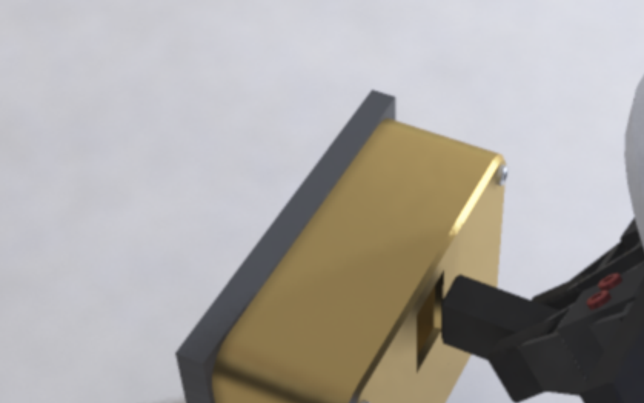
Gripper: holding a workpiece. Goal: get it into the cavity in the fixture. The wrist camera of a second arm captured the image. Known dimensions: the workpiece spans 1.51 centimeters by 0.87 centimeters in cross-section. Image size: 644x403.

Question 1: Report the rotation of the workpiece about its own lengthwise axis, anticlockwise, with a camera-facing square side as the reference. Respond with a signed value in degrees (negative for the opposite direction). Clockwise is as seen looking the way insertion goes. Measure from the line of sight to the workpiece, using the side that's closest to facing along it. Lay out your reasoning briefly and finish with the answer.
Across its tip, its midline runs from (441, 320) to (454, 295)
Square to the camera, that would run from (442, 323) to (453, 292)
So it's rolled about 31° clockwise
So: -31
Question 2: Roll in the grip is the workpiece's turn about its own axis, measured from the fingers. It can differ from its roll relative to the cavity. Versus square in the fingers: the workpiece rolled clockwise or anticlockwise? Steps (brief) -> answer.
Across its tip, its midline runs from (441, 320) to (454, 295)
Square in the fingers, that would run from (442, 314) to (453, 301)
So it's rolled about 28° anticlockwise
So: anticlockwise
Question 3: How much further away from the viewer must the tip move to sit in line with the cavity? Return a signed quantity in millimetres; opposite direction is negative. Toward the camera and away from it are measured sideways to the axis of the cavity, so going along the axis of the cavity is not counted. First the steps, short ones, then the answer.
Tip at (448, 308), cavity at (430, 322)
Gap along the axis ≈ 1.9 mm
Pushed straight in, it lands at (440, 305)
Its miss has a component of 3.7 px away from the viewer
Scale that way ≈ 1.16 px/mm
Offset = 3.7 / 1.16 = 3.2 mm
So: -3.2
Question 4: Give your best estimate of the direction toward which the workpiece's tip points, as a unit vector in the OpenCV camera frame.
[-0.91, -0.32, 0.26]
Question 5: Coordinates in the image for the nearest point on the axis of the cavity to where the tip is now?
(438, 325)
